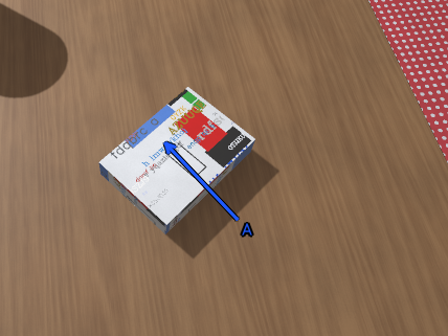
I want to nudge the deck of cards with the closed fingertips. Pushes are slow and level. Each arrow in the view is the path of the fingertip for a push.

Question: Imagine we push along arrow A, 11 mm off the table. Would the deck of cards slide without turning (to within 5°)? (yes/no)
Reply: yes
